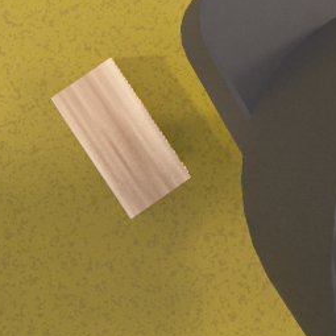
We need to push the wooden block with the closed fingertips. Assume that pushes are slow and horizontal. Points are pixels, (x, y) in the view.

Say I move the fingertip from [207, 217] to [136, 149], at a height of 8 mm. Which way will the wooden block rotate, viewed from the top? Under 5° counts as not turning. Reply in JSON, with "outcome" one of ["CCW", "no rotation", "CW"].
{"outcome": "no rotation"}
